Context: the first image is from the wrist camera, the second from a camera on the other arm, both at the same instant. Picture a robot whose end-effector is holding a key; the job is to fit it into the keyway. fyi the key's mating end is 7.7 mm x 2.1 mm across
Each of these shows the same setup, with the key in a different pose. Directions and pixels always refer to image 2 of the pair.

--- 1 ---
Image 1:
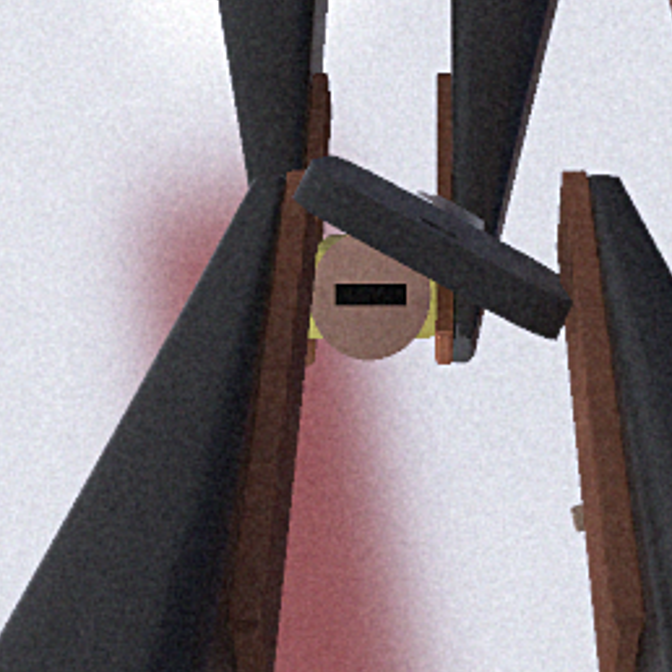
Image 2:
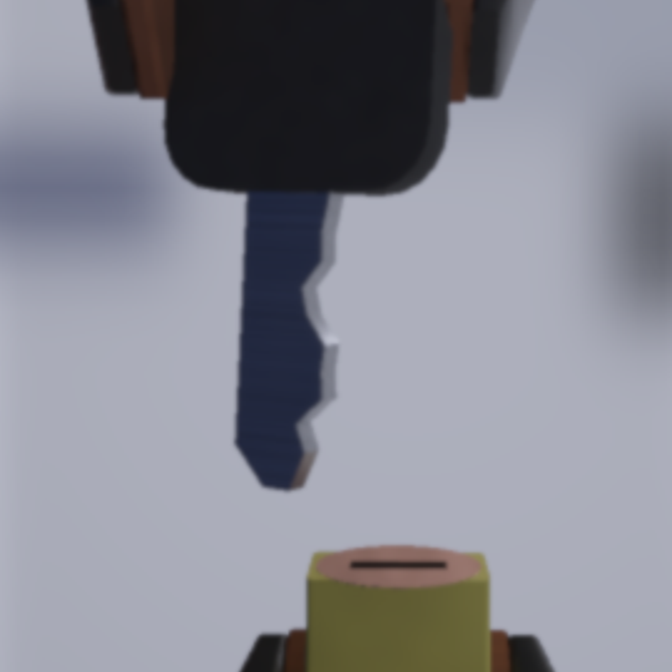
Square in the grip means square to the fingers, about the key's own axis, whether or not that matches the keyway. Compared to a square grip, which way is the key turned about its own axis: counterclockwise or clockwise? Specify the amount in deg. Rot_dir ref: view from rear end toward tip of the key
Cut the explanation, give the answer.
clockwise, 26.8°
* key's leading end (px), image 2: (283, 487)
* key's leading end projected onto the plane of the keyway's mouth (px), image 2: (282, 596)

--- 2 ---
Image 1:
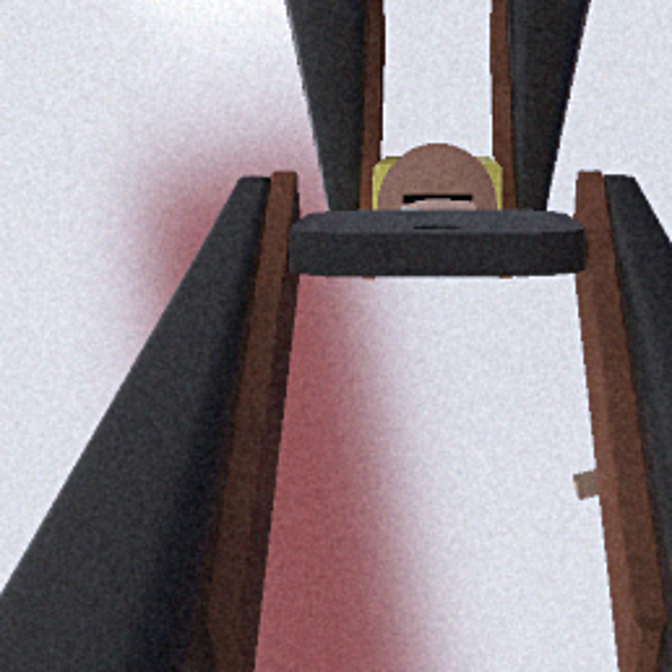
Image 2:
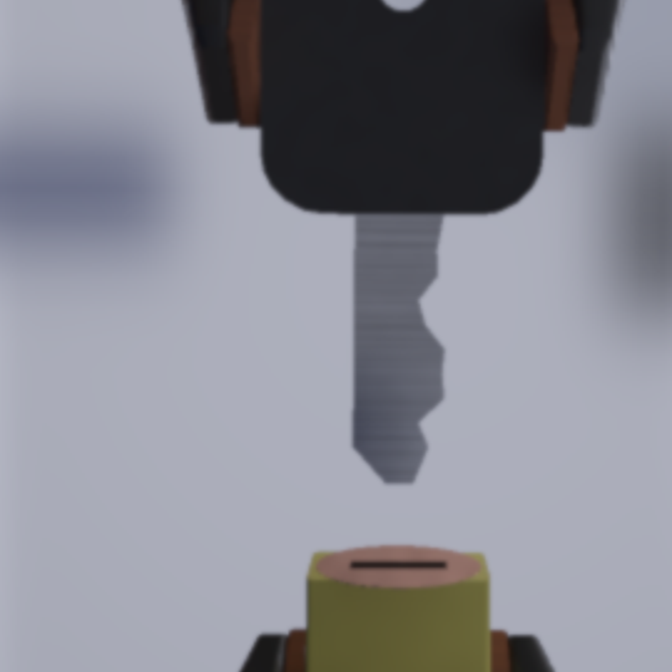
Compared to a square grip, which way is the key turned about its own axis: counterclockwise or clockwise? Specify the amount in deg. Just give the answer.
0.0°
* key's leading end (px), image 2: (399, 481)
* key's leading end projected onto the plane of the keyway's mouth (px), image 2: (398, 565)

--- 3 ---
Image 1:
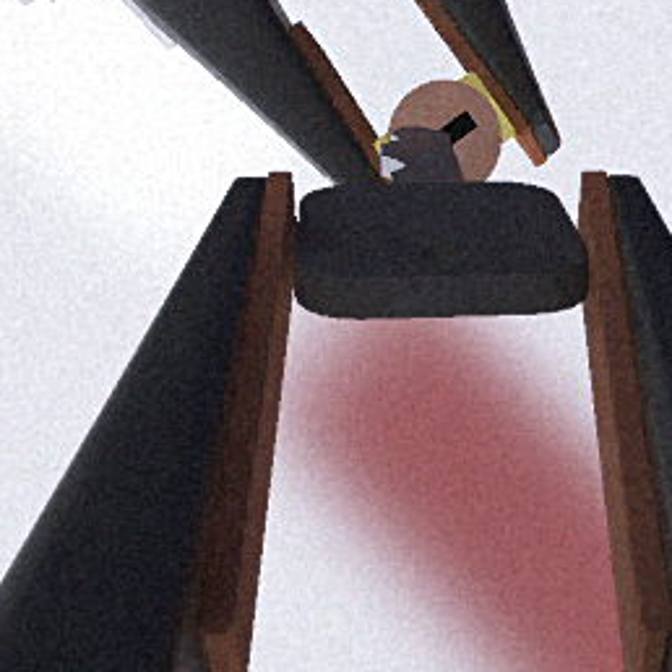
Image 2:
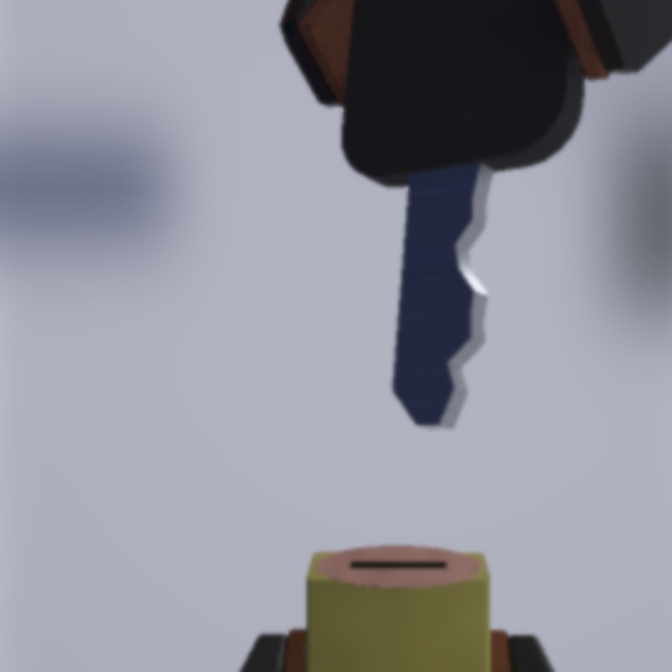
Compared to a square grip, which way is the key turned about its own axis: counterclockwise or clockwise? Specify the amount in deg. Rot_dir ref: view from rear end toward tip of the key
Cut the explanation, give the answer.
clockwise, 0.5°
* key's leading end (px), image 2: (434, 427)
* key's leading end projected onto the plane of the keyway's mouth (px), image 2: (433, 572)

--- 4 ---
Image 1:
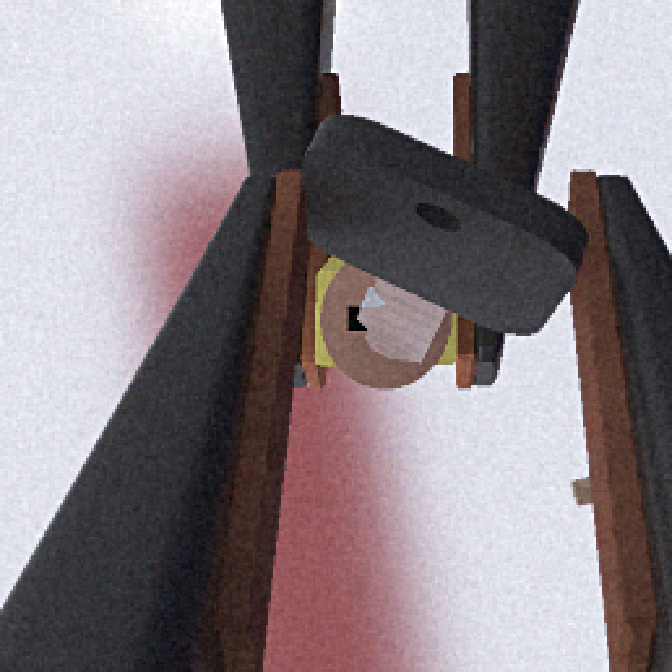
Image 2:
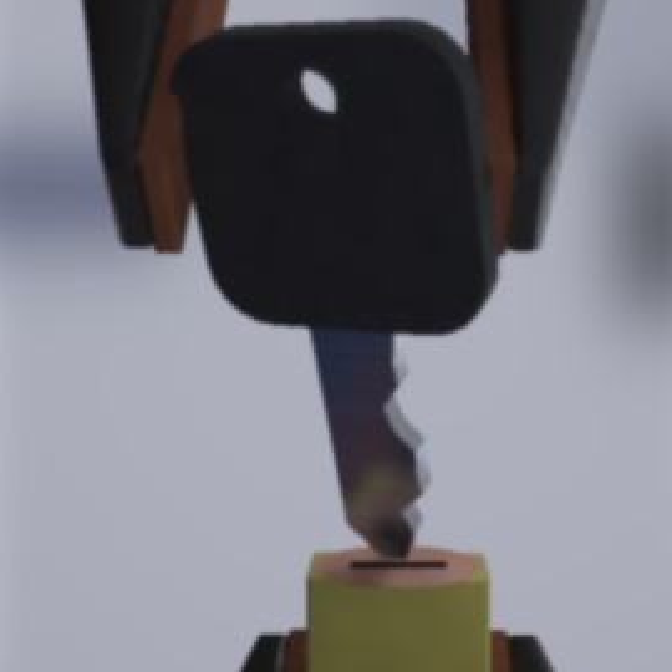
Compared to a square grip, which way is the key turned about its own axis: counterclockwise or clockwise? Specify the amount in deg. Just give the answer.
clockwise, 21.9°
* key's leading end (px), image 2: (397, 550)
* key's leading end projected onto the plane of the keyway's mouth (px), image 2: (397, 557)

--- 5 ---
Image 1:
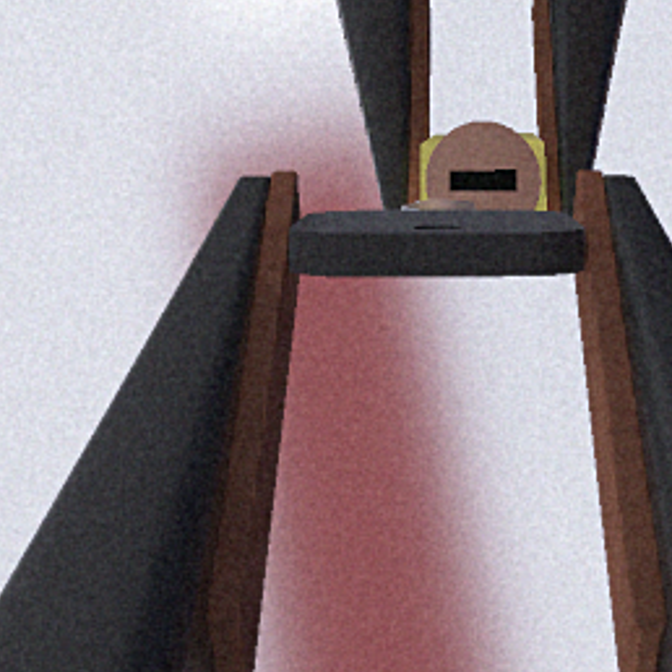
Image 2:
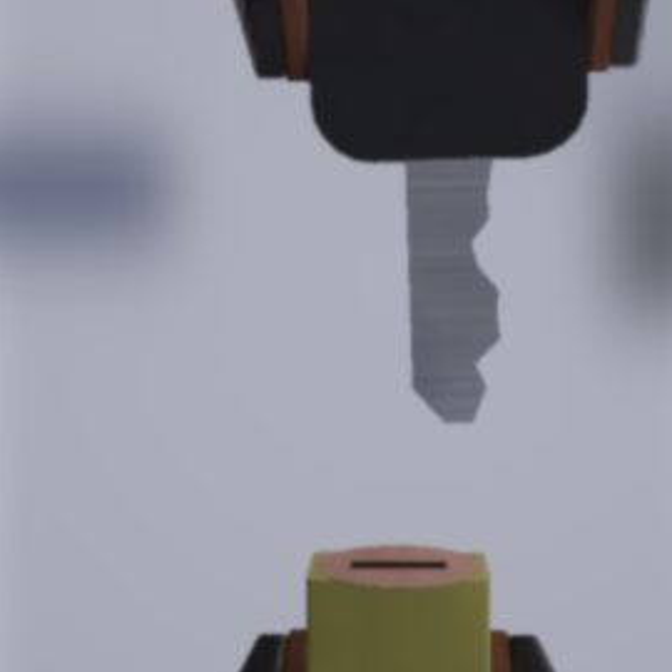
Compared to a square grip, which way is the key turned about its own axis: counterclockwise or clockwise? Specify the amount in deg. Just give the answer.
0.0°
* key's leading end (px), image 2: (458, 421)
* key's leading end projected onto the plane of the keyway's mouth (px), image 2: (457, 559)
